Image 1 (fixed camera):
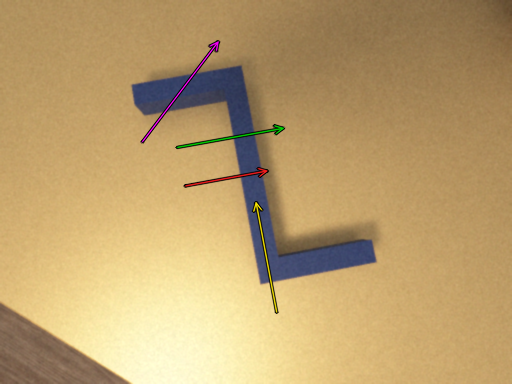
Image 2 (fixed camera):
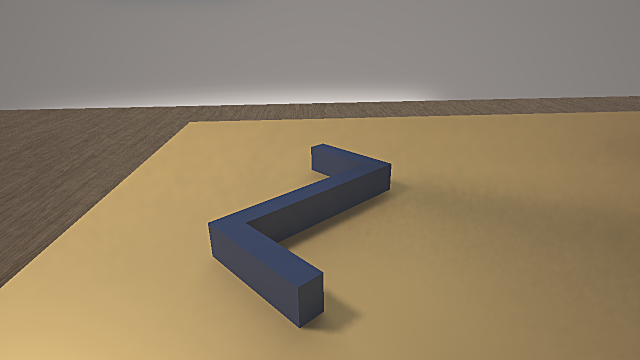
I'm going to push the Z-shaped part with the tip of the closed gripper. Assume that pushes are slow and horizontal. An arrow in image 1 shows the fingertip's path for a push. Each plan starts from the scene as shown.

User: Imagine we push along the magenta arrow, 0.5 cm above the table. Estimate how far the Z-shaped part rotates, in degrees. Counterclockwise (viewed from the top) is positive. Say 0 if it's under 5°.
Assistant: -32

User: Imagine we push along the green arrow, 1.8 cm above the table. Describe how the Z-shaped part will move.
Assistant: It slides, and turns clockwise by about 25° (seen from above).

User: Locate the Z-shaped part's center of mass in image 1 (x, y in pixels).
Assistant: (250, 173)
